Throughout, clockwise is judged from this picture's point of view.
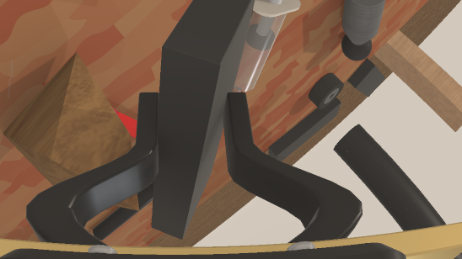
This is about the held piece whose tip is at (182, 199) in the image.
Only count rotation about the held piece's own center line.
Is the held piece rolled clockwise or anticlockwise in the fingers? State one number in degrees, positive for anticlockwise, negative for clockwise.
-22
